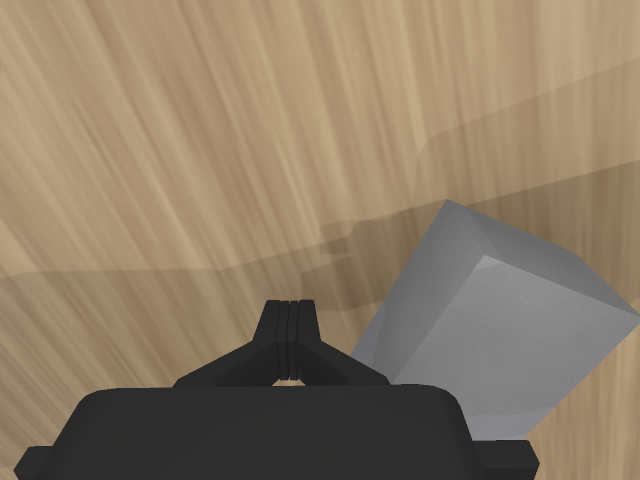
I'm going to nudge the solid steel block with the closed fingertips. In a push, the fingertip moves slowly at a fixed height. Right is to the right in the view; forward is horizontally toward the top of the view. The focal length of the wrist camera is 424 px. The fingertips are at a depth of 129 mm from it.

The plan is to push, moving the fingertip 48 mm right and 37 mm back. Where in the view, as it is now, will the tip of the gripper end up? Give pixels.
[434, 403]

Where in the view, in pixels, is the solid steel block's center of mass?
[466, 344]

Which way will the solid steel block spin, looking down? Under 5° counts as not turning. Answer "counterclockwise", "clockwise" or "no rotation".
counterclockwise
